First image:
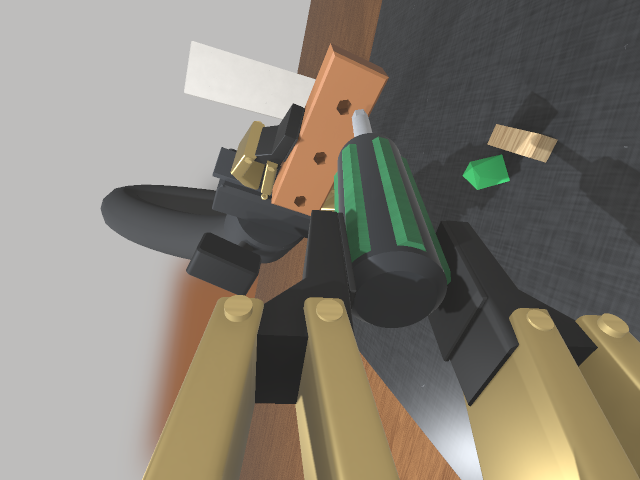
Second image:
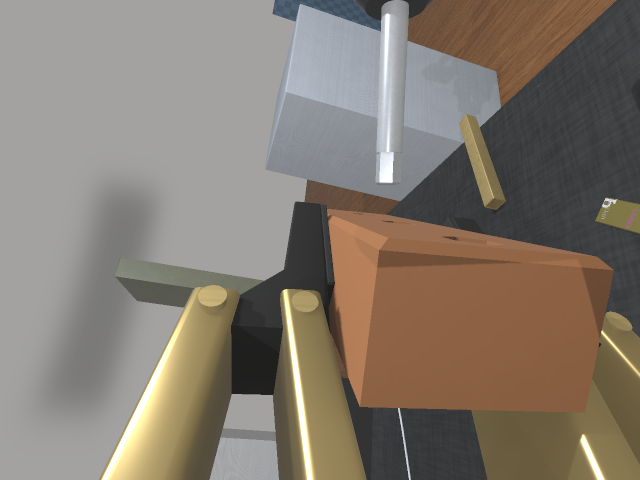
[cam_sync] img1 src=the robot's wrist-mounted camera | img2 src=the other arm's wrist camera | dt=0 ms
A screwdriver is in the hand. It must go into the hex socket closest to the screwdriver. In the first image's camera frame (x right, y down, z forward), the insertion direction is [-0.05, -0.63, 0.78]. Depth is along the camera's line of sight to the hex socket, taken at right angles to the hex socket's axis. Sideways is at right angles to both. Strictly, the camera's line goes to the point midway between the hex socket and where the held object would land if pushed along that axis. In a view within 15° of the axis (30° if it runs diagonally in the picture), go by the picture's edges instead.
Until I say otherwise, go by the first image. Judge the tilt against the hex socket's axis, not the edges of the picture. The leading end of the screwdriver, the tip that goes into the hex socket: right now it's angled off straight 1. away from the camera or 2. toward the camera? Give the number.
1

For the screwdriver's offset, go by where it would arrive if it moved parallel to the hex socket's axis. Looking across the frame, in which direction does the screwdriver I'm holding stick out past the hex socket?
To the right.

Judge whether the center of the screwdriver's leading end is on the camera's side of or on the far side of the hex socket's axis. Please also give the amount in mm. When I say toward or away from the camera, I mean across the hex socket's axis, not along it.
3.5 mm to the far side

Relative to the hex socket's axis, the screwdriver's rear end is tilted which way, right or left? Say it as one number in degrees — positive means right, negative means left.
-3

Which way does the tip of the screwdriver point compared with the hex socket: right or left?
Right
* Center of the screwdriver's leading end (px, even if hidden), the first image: (359, 116)
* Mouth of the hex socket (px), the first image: (344, 107)
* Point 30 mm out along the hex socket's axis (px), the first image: (351, 129)
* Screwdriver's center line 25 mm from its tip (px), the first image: (363, 133)
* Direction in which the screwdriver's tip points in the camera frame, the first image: [0.03, -0.60, 0.80]
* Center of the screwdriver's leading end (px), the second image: (387, 184)
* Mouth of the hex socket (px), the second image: (365, 214)
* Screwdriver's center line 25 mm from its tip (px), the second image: (391, 105)
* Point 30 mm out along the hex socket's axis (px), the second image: (376, 120)
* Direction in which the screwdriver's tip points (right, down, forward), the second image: [-0.02, 0.99, 0.12]
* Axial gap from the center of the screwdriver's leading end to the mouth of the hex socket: 10.6 mm
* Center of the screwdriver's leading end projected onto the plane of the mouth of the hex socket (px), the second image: (383, 216)
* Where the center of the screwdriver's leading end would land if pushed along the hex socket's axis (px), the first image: (357, 109)
